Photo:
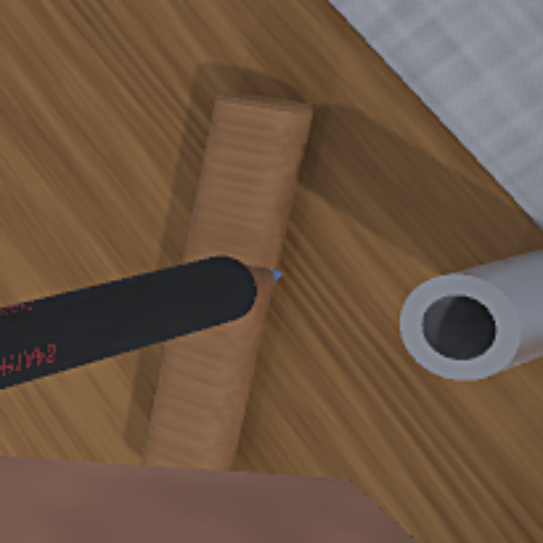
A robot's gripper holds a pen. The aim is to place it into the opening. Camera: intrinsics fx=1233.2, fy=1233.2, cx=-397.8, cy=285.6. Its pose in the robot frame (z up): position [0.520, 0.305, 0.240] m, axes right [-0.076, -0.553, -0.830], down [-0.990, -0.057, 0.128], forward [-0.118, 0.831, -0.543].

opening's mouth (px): (458, 327)
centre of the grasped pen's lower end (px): (278, 273)
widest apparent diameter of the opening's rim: 75 px
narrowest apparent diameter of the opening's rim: 64 px
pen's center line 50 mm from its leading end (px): (50, 335)
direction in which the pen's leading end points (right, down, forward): [0.83, -0.15, 0.54]
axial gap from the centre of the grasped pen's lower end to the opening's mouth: 33.9 mm
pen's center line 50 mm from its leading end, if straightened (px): (48, 326)
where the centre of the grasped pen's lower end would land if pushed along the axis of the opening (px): (396, 246)
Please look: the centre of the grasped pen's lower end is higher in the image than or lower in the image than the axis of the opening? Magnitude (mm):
higher, 14.0 mm
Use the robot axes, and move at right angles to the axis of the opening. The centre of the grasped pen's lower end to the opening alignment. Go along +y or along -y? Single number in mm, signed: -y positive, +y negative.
8.4
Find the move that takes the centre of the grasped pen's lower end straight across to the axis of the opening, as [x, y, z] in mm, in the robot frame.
[-11.8, -8.4, 0.0]
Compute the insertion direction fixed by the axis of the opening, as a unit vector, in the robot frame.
[0.00, 0.00, -1.00]
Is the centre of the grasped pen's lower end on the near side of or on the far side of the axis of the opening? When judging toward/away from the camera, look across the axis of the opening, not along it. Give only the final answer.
far side
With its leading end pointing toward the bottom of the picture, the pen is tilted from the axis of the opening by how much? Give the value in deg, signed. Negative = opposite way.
-1
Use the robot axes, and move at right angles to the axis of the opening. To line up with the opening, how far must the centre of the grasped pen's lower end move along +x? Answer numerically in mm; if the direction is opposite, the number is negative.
-11.8
